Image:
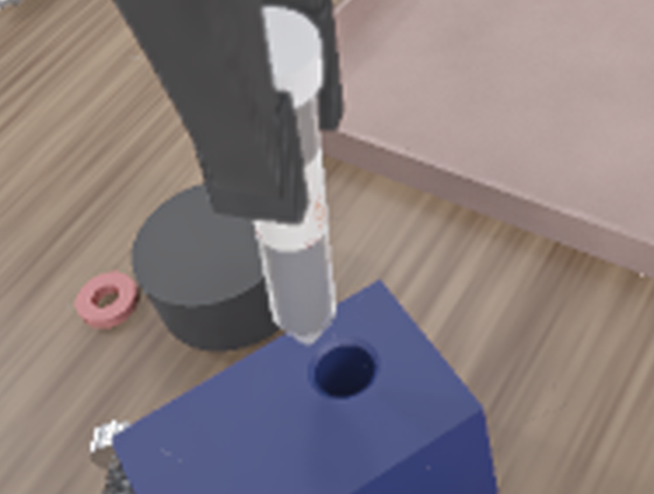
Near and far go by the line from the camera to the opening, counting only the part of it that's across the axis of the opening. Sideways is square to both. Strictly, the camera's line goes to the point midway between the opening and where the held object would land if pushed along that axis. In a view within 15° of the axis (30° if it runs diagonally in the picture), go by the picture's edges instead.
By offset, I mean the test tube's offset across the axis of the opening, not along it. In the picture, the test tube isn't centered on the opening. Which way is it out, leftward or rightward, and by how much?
Leftward, 4.6 mm
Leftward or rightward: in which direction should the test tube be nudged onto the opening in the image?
Rightward
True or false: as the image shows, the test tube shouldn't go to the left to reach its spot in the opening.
True
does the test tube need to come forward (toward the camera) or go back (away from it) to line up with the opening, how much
forward, 3.5 mm
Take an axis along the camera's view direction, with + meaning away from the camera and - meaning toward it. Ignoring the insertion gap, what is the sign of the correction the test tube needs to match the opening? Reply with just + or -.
-
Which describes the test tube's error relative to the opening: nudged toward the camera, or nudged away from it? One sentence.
It's nudged away from the camera.
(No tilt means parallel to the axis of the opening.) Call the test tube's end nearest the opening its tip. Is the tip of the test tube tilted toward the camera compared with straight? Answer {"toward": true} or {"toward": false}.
{"toward": false}
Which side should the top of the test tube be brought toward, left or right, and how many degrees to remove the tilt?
Left, 8°
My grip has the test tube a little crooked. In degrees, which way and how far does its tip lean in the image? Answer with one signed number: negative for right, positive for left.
8°
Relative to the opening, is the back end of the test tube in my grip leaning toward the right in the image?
Yes
